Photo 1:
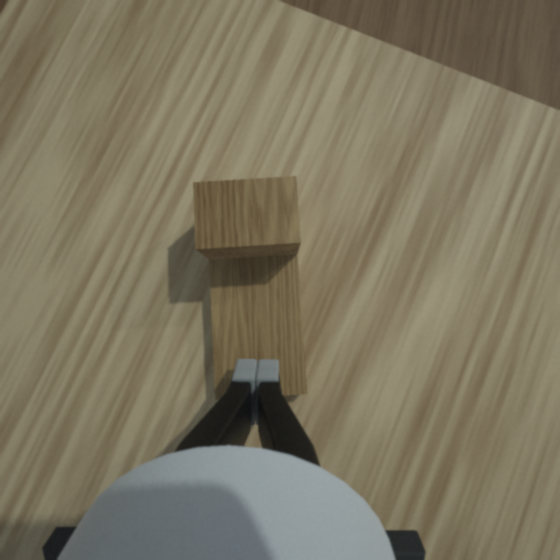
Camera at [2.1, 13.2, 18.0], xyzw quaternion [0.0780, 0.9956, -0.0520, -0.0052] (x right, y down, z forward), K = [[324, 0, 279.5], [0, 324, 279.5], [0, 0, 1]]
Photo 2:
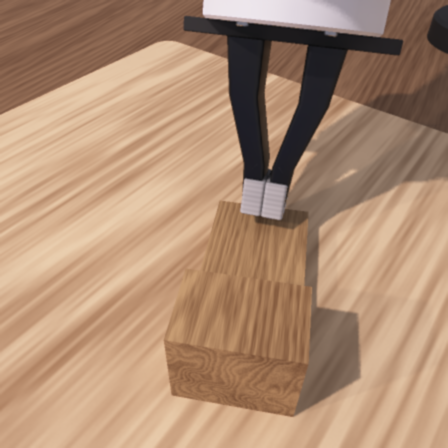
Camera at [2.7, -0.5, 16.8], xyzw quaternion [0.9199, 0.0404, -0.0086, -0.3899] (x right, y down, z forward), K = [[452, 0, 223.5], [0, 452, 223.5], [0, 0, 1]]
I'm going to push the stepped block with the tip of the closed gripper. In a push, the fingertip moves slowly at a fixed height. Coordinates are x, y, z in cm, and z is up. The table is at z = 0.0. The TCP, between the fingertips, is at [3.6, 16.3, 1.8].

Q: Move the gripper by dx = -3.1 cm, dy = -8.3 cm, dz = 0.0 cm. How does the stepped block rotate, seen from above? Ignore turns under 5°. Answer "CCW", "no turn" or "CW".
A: CCW

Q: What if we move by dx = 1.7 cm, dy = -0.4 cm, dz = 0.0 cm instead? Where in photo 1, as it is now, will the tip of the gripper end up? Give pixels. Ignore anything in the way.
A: [222, 378]
